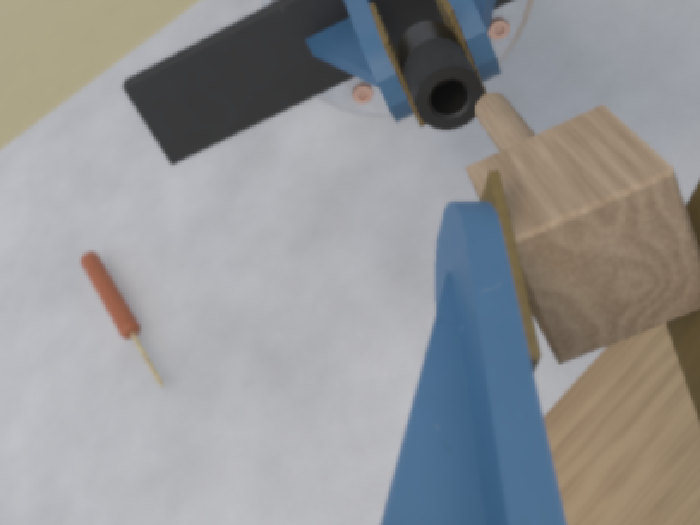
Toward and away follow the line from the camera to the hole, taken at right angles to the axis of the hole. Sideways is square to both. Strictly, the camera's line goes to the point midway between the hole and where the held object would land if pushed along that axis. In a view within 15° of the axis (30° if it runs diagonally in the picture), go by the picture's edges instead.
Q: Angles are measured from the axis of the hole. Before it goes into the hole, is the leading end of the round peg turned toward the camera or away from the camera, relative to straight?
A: away
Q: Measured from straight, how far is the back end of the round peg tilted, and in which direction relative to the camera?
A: 3°, toward the camera
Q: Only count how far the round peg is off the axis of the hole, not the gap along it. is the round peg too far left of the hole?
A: no
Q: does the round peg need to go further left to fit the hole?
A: yes
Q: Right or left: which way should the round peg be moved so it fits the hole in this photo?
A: left
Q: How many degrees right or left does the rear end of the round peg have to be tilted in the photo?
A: 2° left.
